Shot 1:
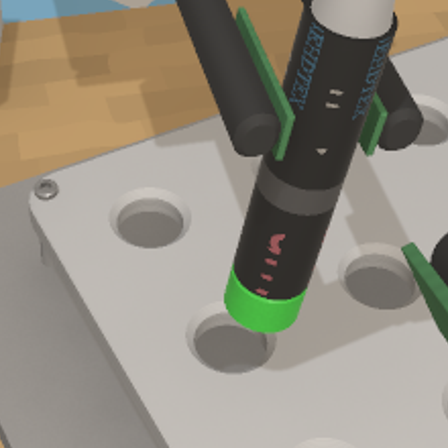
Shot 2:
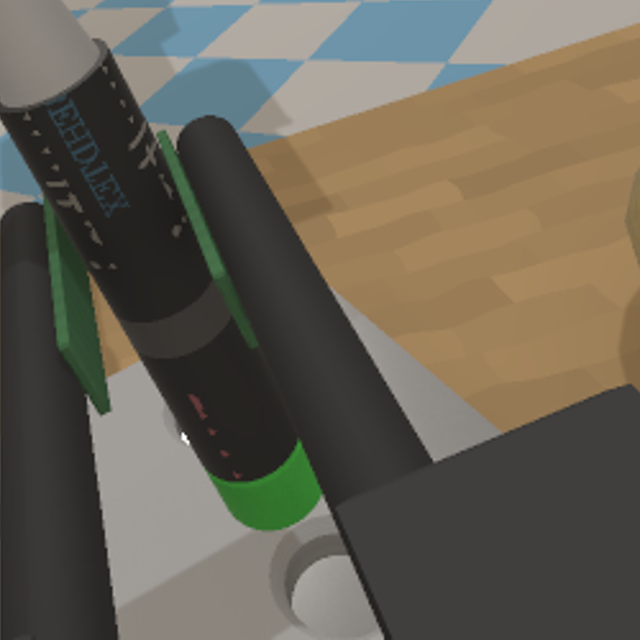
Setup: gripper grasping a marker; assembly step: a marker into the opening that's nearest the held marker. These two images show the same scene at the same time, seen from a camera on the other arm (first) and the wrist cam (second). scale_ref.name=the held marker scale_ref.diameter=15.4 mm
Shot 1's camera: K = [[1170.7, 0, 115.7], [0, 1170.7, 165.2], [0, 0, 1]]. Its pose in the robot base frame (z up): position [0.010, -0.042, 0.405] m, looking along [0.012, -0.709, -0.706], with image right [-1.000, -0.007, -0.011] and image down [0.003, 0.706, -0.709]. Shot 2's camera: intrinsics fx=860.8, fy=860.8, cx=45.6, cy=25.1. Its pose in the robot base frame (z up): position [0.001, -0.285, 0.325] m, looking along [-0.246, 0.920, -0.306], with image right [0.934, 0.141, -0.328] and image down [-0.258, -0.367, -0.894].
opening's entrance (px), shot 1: (230, 336)
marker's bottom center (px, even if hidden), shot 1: (260, 306)
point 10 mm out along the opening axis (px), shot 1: (233, 307)
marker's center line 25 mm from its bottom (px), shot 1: (287, 220)
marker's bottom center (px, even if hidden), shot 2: (275, 484)
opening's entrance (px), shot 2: (336, 574)
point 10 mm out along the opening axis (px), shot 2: (320, 525)
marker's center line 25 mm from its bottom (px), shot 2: (207, 361)
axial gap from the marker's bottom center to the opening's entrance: 14.6 mm
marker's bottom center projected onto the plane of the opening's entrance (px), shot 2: (299, 556)
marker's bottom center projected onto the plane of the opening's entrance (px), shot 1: (255, 349)
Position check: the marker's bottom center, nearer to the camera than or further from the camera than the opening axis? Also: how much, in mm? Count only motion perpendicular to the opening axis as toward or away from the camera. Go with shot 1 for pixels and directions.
2.7 mm nearer
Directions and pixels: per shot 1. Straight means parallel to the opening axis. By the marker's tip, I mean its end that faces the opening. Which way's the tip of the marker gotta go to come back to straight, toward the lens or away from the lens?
Away
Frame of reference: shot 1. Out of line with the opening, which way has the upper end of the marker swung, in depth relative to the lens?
Away from the lens
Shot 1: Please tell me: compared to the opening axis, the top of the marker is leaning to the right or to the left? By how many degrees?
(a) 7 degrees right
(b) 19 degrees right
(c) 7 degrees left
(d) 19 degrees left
a
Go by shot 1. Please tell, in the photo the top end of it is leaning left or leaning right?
right
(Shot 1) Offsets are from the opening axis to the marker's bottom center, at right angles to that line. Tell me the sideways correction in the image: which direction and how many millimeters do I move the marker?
Left, 5.4 mm
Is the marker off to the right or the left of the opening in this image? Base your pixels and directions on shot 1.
The right
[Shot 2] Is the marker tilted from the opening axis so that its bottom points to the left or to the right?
right
